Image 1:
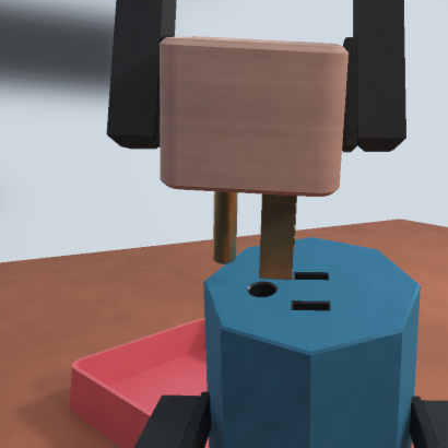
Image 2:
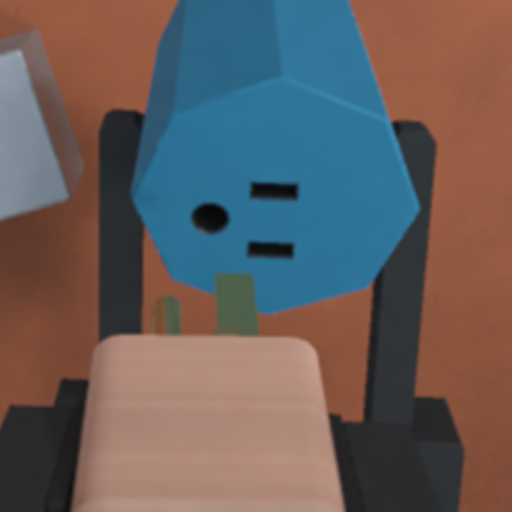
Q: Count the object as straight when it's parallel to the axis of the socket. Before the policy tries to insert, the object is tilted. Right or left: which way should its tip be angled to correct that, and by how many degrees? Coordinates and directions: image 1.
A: Right, 2 degrees
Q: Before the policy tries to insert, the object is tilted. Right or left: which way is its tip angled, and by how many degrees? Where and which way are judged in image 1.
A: Left, 2 degrees
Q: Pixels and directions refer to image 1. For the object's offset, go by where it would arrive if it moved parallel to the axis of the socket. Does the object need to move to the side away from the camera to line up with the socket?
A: Yes
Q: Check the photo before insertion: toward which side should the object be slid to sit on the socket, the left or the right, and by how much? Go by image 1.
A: The right, 7.5 mm
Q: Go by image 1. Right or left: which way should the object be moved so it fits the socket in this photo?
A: right
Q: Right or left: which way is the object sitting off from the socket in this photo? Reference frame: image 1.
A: left
